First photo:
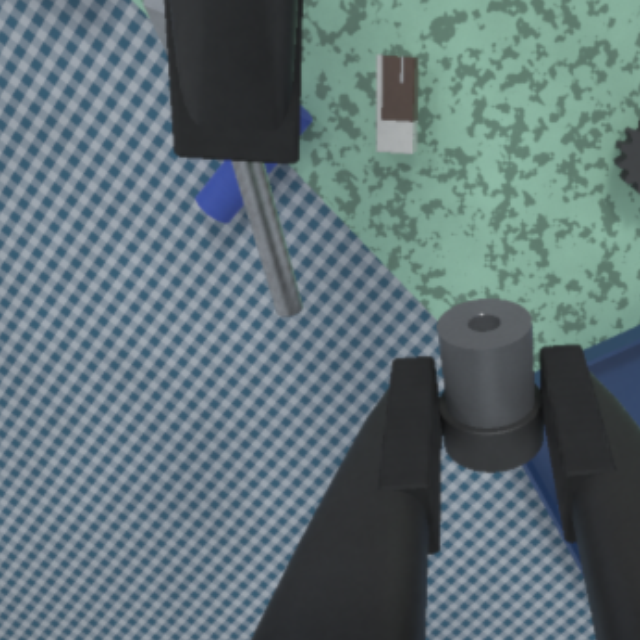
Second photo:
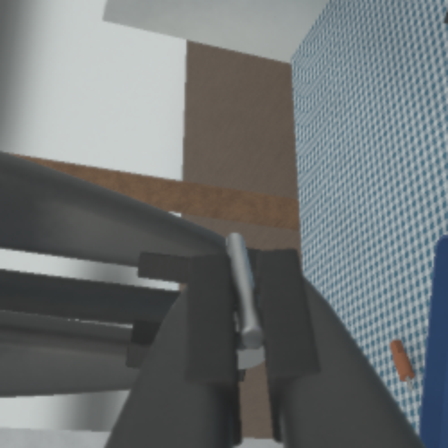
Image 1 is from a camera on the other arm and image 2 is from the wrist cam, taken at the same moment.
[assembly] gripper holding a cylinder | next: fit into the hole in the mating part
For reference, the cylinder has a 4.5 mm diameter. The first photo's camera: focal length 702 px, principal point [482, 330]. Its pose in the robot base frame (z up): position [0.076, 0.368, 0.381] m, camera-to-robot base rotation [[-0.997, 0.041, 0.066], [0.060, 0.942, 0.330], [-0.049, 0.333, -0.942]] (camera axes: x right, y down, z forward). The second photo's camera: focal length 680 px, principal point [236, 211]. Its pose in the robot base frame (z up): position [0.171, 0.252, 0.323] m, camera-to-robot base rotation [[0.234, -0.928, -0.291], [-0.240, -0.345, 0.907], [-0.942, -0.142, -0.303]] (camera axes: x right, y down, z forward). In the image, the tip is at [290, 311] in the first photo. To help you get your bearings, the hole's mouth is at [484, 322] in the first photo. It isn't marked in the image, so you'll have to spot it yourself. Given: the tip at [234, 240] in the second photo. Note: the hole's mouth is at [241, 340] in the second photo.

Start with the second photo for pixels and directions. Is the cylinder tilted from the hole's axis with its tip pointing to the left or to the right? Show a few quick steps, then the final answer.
Tip at [234, 240]
50 mm back along its center line: [251, 330]
If it were straight, that would be at [239, 339]
The difference has a component of 12.9 px to the right
At about 5.7 px/mm, that's 12.9 / 5.7 = 2.3 mm
Its back end leans asin(2.3 / 50) = 3° that way, so its tip points to the left
So: Left
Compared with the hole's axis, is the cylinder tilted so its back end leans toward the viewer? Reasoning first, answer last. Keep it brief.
Tip at [234, 240]
50 mm back along its center line: [251, 330]
If it were straight, that would be at [239, 339]
The difference has a component of 7.6 px toward the viewer
At about 5.12 px/mm, that's 7.6 / 5.12 = 1.5 mm
Its back end leans asin(1.5 / 50) = 2° that way, so its tip points away from the viewer
So: Yes
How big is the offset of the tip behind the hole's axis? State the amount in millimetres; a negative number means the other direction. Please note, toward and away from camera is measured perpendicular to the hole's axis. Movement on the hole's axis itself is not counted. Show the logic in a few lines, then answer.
The second photo: tip at [234, 240], hole at [241, 340]
The first photo: tip at [290, 311], hole at [484, 322]
Let g be the gap along the axis, d the offset away from the second photo's camera, and s the offset to the right in the second photo
s ≈ -0.5 mm
In the second photo it looks -24.2 mm out along the axis: 0.48 g + 0.88 d = -24.2
In the first photo it looks 4.4 mm out along the axis: 0.85 g + 0.11 d + 0.52 s = 4.4
Solving: g = 9.7 mm, d = -32.8 mm
So: -32.8
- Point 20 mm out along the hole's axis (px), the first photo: [476, 220]
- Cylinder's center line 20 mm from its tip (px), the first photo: [257, 196]
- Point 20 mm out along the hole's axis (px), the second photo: [243, 380]
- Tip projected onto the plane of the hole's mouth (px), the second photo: [234, 228]
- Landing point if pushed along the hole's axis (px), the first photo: [302, 359]
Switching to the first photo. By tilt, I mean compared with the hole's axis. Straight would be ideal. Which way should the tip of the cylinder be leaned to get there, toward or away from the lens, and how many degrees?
Away from the lens, 2°
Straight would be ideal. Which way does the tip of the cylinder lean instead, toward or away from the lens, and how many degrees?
Toward the lens, 2°
